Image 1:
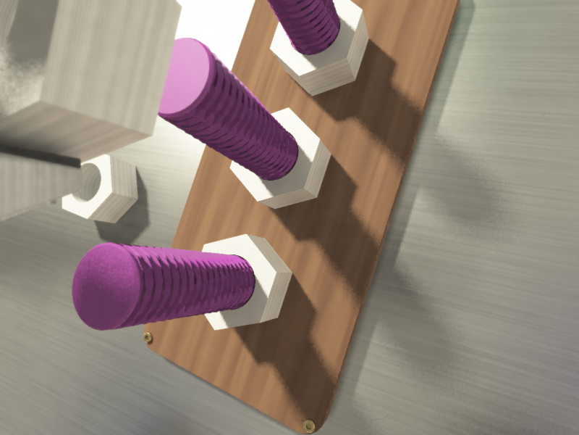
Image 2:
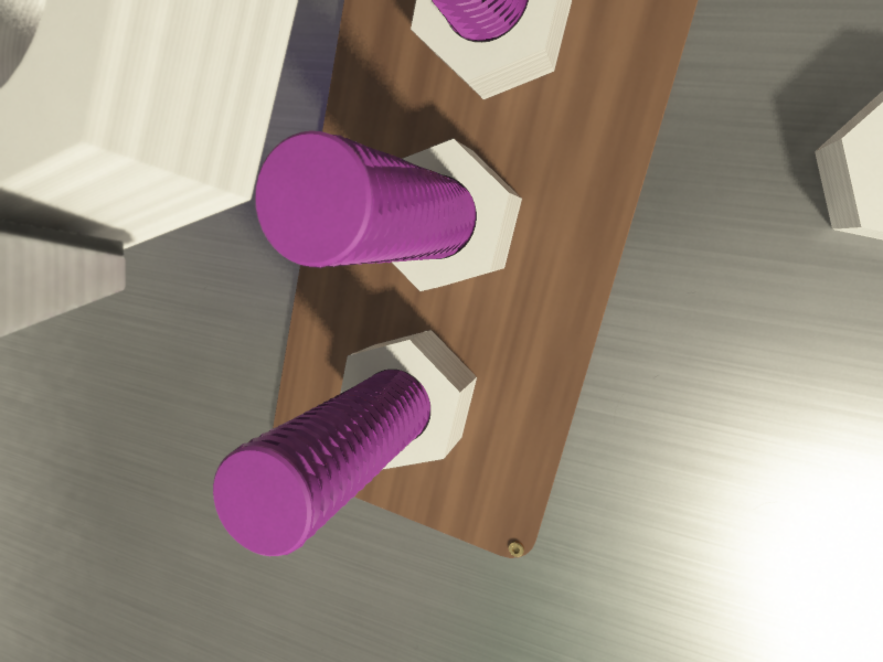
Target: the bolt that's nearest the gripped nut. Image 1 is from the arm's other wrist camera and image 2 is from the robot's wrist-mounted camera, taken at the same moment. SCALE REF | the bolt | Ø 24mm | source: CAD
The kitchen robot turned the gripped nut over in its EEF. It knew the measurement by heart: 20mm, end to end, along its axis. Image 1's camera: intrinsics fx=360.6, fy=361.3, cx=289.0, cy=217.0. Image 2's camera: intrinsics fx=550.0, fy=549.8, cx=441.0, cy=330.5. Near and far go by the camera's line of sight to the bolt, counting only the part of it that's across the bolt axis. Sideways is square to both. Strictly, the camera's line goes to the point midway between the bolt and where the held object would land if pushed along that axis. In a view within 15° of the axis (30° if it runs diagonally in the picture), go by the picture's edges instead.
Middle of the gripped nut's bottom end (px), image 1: [87, 57]
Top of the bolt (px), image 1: [174, 75]
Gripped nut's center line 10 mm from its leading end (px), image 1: [35, 31]
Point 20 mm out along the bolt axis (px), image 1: [116, 28]
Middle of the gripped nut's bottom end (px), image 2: [148, 79]
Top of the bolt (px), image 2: [309, 199]
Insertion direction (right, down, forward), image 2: [0.31, -0.15, 0.94]
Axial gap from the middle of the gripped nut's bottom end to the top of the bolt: 28.7 mm
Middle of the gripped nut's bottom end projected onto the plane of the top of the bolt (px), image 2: [284, 126]
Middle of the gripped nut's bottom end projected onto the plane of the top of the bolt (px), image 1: [181, 118]

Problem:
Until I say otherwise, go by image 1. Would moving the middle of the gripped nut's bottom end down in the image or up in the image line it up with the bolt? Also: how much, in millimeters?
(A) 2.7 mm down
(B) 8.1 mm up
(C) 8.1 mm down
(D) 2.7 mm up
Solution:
B

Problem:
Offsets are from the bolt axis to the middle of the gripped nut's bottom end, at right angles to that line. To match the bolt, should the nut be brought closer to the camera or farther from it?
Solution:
Farther

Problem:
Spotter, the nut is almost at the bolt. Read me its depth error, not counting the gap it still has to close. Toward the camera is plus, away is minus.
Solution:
+10.4 mm

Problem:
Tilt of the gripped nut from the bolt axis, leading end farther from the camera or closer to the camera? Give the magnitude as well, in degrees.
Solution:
Farther, 5.9 degrees

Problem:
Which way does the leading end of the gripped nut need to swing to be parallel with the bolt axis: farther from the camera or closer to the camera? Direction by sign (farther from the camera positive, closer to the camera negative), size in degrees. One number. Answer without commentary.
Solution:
-5.9
